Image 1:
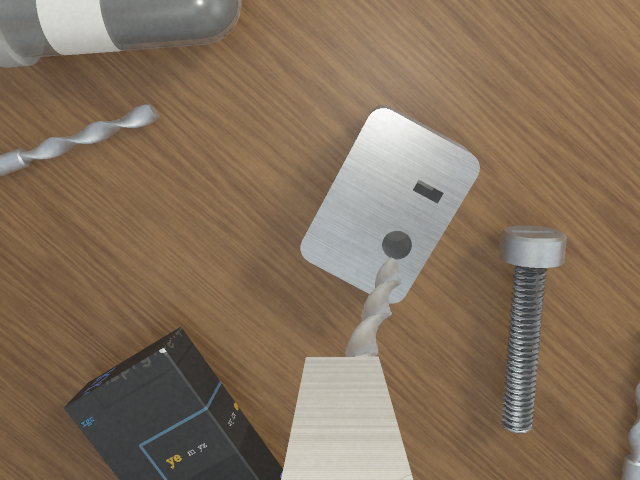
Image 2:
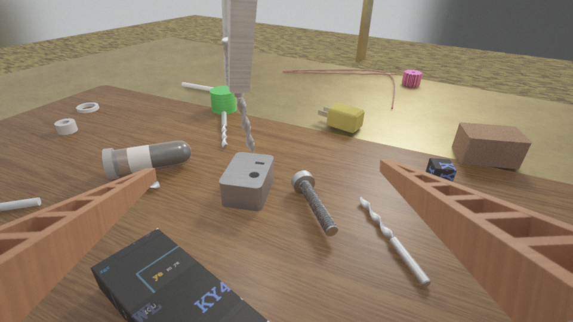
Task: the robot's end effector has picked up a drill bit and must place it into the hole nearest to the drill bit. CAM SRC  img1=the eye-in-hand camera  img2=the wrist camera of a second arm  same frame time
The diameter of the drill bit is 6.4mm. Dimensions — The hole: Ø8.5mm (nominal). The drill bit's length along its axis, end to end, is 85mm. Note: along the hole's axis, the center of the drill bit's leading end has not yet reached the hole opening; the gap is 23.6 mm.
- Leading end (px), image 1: [393, 269]
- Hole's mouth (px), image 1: [396, 245]
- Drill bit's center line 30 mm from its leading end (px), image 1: [370, 327]
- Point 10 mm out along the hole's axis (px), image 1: [397, 254]
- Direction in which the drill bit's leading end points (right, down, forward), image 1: [0.26, -0.37, 0.89]
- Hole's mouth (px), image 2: [254, 174]
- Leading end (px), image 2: [251, 149]
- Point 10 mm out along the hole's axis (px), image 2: [253, 164]
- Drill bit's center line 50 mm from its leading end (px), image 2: [238, 91]
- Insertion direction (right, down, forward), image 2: [-0.02, 0.85, 0.53]
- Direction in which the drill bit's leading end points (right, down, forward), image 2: [0.10, 0.73, 0.67]
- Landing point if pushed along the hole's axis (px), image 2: [252, 175]
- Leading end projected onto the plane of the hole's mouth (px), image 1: [392, 245]

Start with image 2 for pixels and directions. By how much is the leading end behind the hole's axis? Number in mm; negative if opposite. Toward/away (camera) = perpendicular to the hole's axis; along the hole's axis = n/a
-0.3

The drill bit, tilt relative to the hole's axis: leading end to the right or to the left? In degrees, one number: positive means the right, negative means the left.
7.6

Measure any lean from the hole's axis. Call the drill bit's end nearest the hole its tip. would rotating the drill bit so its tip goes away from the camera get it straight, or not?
no

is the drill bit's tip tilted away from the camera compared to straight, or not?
yes

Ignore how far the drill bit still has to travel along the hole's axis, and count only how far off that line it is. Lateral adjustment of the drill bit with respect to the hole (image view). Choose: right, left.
Right

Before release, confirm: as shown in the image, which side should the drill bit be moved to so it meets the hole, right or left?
Right
